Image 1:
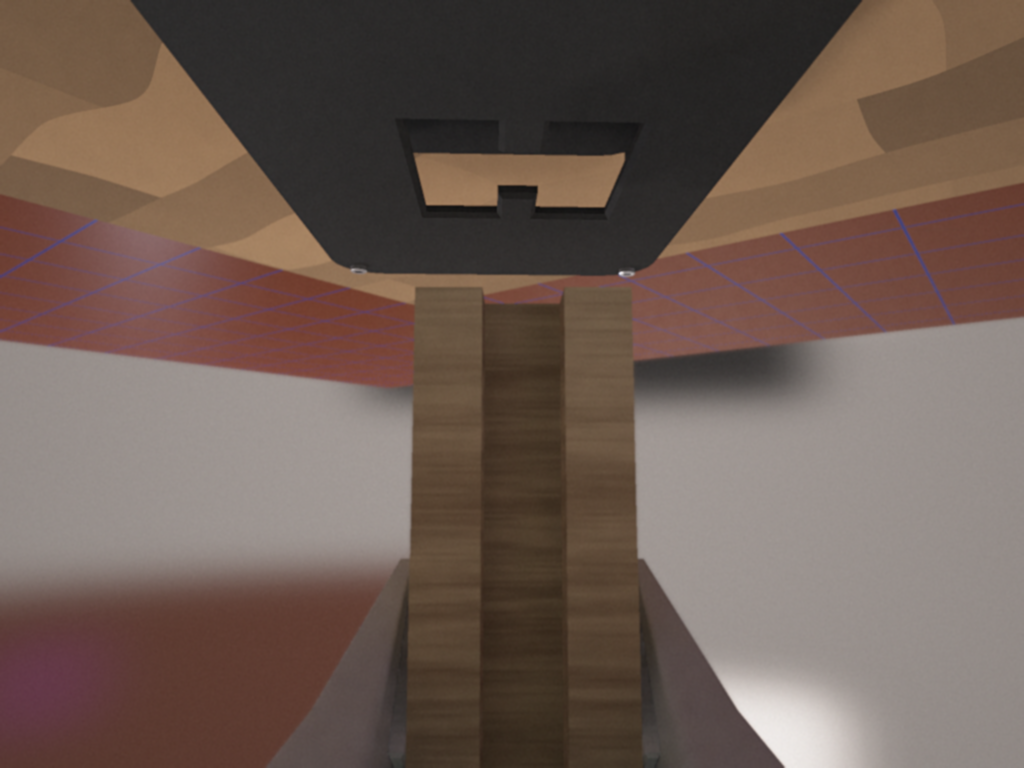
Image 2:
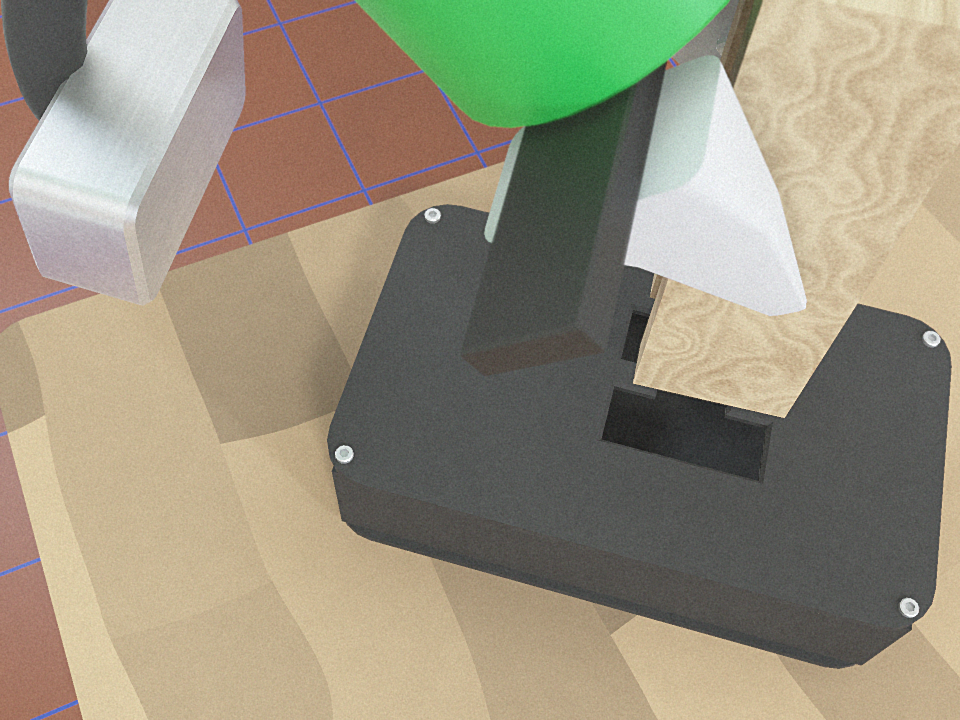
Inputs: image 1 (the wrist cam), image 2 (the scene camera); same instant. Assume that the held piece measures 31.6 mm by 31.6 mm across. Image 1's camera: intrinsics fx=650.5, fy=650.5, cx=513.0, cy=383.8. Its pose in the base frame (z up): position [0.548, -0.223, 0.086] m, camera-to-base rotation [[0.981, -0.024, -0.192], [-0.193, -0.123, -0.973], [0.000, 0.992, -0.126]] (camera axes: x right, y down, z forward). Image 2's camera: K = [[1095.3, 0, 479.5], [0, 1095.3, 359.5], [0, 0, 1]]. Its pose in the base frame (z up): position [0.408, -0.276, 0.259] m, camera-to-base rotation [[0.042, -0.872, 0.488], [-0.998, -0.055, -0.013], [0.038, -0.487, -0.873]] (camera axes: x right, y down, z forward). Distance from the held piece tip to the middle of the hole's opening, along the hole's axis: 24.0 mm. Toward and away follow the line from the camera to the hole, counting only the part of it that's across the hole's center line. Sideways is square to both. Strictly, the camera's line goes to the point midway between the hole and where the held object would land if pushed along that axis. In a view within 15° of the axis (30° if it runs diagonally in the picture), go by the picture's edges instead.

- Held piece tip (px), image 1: (521, 312)
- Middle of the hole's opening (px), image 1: (519, 177)
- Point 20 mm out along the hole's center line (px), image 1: (519, 289)
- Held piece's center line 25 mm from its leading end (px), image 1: (522, 460)
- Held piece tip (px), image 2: (718, 336)
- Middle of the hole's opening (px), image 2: (694, 390)
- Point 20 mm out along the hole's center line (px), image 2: (713, 347)
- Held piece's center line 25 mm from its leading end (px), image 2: (747, 271)
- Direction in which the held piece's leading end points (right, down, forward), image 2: [-0.04, 0.49, 0.87]
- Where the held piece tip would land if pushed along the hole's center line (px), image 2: (694, 388)
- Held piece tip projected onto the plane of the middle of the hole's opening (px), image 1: (521, 178)

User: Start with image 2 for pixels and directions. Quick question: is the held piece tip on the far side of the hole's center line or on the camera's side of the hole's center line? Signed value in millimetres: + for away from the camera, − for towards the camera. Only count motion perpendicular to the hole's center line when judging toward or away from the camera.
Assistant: 0.4

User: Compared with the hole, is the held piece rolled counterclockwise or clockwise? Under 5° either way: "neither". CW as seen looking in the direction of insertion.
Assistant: neither

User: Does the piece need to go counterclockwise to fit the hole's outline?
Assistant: No

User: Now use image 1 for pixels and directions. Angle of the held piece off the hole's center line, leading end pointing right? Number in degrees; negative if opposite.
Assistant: 0
